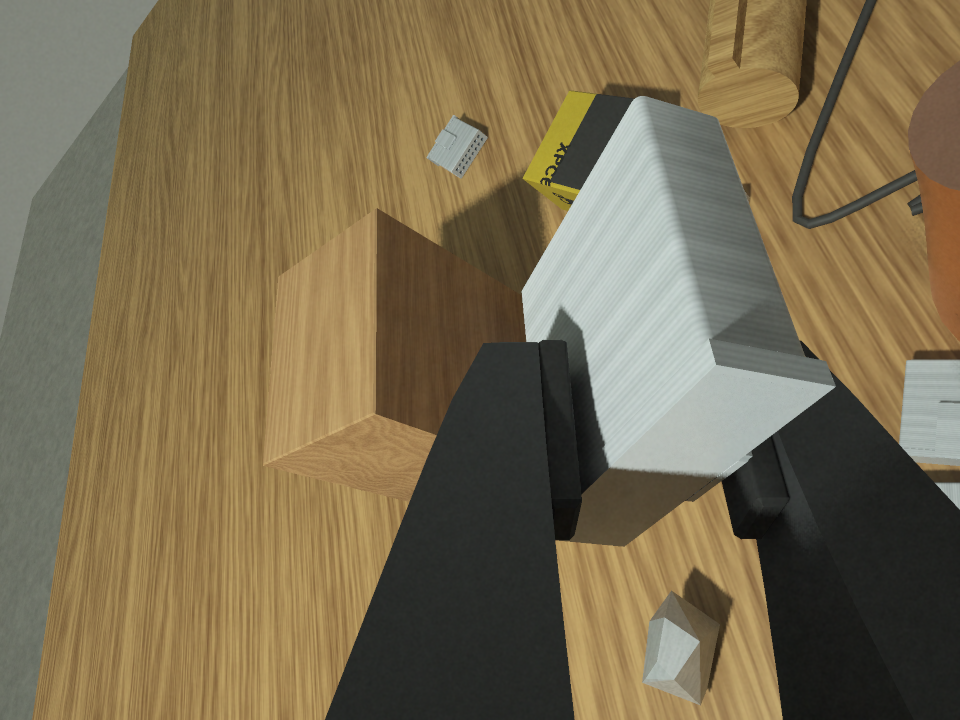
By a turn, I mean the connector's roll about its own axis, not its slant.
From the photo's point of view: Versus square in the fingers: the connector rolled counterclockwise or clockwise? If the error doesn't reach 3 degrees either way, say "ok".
Clockwise
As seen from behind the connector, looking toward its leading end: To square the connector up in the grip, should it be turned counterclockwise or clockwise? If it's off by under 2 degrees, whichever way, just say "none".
Counterclockwise
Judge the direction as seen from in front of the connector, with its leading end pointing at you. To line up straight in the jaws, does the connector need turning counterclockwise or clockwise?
Clockwise
